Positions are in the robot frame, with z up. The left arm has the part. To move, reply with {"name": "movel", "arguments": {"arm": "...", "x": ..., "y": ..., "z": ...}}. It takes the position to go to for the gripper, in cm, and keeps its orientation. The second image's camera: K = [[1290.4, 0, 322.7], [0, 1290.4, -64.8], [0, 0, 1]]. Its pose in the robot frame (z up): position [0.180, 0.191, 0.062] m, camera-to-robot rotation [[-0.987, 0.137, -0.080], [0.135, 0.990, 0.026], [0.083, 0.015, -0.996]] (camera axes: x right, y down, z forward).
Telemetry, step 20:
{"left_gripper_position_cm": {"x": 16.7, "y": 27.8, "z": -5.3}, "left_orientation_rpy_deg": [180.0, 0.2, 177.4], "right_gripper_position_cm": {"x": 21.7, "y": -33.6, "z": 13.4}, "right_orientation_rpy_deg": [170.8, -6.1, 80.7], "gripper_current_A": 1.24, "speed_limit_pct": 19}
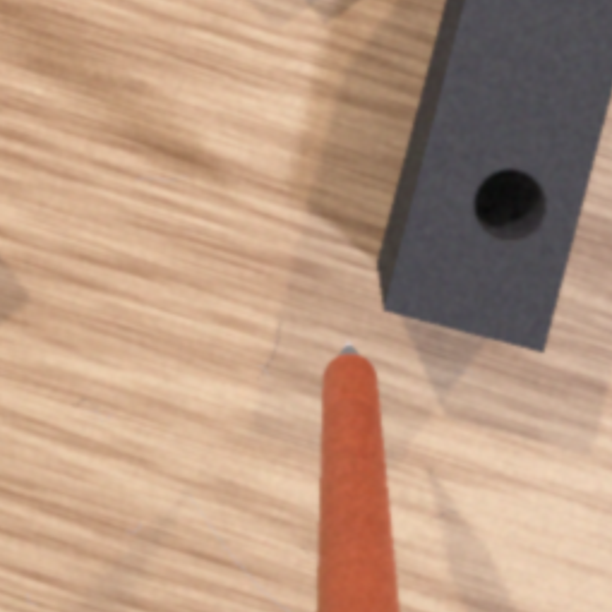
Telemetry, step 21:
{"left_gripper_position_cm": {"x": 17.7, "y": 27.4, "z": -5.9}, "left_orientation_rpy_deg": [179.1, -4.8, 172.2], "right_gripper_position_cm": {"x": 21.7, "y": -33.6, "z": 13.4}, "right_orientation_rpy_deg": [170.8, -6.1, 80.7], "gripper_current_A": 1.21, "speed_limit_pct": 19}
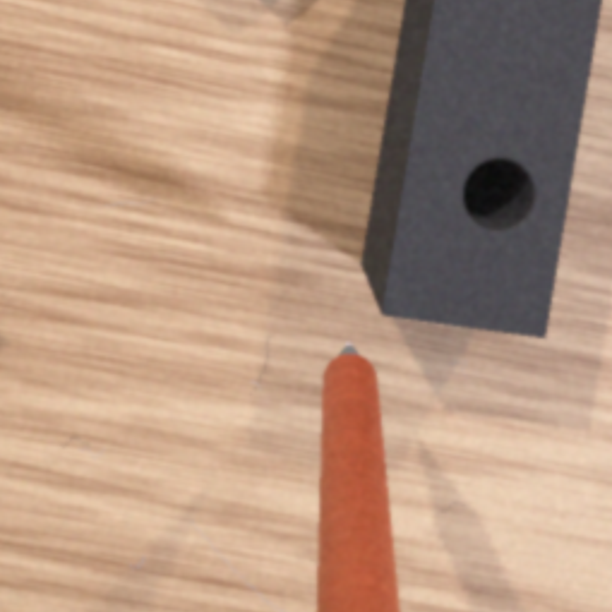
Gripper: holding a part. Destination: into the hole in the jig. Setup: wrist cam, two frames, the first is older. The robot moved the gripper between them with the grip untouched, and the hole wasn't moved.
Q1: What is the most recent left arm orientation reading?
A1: [179.1, -4.8, 172.2]
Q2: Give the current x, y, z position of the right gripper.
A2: {"x": 21.7, "y": -33.6, "z": 13.4}
